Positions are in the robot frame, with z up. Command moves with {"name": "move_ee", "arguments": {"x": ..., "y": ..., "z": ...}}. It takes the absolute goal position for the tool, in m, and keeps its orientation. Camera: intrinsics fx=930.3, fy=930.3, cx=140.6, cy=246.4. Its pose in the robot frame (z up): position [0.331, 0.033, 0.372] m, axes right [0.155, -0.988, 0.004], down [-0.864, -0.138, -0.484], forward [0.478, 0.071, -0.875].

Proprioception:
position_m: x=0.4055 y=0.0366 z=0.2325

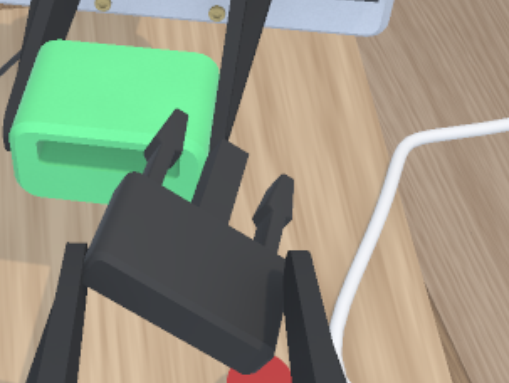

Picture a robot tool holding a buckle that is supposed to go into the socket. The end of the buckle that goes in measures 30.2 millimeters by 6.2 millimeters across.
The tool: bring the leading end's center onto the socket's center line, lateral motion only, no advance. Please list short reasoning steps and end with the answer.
Now at x=0.4055 y=0.0366 z=0.2325
Move by x=-0.0034 y=0.0255 z=-0.0174
x: 0.4055 - 0.0034 = 0.4021
y: 0.0366 + 0.0255 = 0.0621
z: 0.2325 - 0.0174 = 0.2151
Final answer: {"name": "move_ee", "arguments": {"x": 0.4021, "y": 0.0621, "z": 0.2151}}
